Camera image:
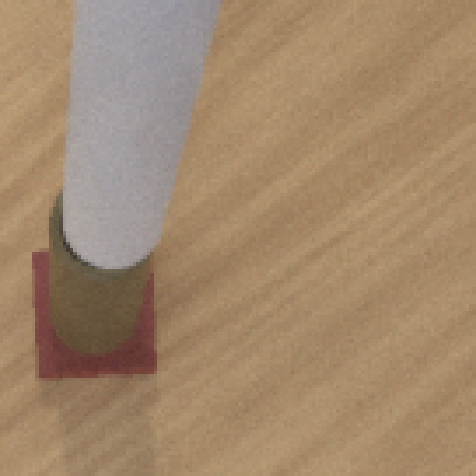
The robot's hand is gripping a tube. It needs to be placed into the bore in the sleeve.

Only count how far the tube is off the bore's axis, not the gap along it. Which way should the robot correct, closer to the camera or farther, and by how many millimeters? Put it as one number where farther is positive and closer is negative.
+7.8 mm
